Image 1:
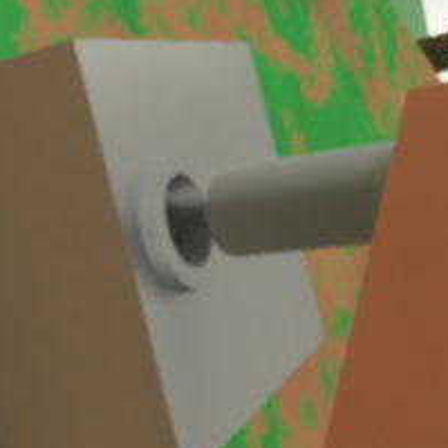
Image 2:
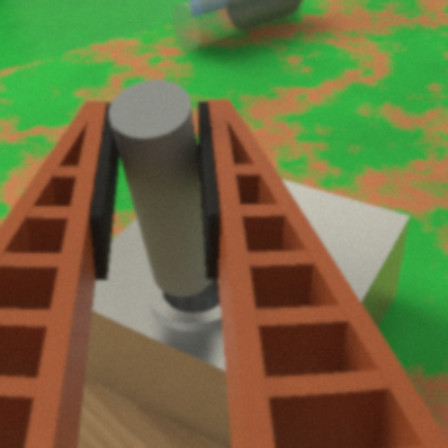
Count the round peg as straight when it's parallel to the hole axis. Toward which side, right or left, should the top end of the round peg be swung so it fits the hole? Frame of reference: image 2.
right
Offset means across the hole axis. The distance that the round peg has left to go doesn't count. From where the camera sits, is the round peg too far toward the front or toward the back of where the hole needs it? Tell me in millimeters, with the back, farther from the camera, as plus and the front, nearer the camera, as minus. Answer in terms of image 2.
-3.6 mm
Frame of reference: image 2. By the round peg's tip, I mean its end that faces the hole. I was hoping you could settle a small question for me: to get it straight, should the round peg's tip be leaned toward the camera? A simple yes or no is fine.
Yes
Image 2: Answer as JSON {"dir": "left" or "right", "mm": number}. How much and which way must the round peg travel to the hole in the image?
{"dir": "right", "mm": 2.5}
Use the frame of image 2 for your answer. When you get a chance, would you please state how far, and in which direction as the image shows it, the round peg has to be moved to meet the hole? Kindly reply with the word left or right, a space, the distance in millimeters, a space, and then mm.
right 2.5 mm
